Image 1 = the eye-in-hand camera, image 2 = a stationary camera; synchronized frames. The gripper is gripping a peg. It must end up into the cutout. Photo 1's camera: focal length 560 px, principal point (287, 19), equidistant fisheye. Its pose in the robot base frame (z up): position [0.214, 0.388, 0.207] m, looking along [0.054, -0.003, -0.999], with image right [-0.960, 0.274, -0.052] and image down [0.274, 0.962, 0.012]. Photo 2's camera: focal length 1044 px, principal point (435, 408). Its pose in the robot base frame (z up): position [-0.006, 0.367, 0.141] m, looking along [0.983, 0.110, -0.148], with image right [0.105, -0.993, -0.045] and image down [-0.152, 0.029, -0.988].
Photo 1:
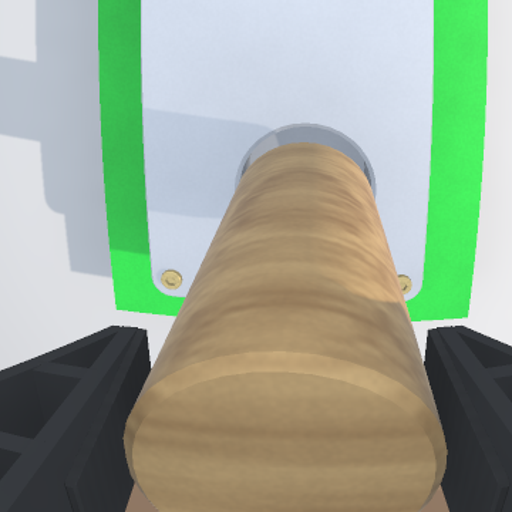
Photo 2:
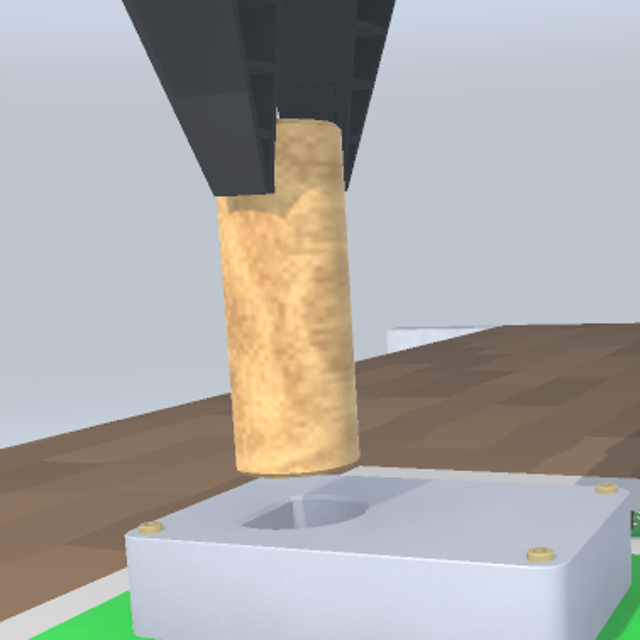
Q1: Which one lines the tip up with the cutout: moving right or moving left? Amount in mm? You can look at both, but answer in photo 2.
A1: 0.0 mm
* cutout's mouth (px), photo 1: (305, 191)
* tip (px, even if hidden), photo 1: (304, 207)
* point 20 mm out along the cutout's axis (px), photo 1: (303, 223)
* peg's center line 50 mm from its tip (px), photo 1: (294, 334)
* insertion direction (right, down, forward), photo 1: [0.05, -0.01, 1.00]
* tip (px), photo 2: (296, 465)
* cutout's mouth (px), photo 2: (299, 510)
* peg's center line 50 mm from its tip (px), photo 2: (282, 248)
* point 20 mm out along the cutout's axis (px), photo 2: (293, 426)
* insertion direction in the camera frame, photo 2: [0.04, 0.99, 0.15]
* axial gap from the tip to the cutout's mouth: 10.9 mm
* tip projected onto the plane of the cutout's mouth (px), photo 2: (299, 510)
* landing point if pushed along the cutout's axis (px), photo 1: (305, 191)

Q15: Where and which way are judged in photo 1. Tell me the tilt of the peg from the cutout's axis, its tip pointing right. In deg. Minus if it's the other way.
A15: 0
